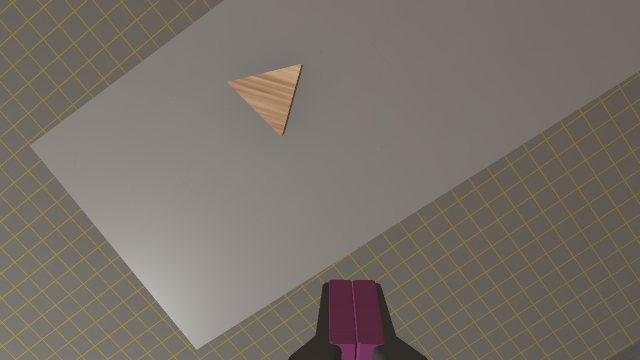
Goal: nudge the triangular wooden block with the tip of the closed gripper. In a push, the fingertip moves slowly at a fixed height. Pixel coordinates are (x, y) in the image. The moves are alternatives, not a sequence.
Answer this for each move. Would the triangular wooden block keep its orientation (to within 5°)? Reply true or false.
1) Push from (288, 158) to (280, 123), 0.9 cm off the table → true
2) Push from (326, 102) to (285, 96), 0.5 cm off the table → true
